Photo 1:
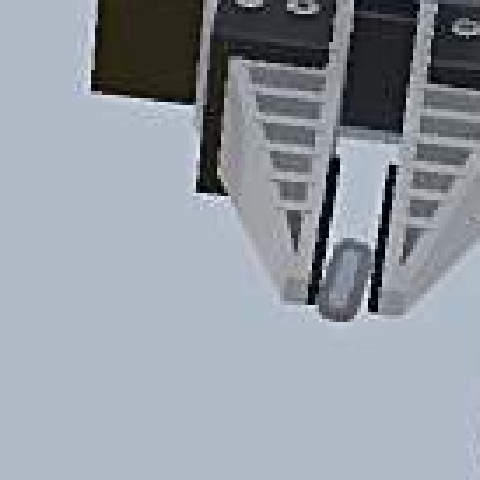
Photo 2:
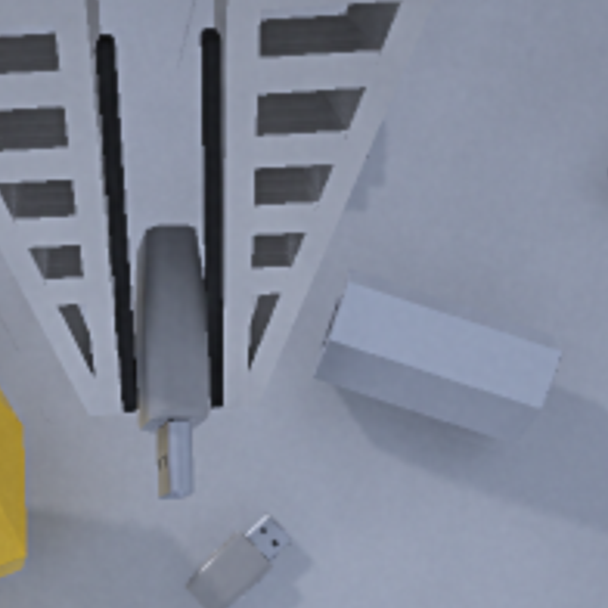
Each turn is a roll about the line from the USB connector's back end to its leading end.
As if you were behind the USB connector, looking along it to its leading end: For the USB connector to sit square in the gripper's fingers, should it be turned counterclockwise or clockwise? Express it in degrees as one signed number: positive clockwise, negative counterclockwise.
10
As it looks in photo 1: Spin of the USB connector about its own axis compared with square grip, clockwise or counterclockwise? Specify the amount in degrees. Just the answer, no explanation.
clockwise, 10°
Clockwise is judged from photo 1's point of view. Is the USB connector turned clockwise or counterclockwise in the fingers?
clockwise
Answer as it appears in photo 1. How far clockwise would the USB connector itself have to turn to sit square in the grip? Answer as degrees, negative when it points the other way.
-10
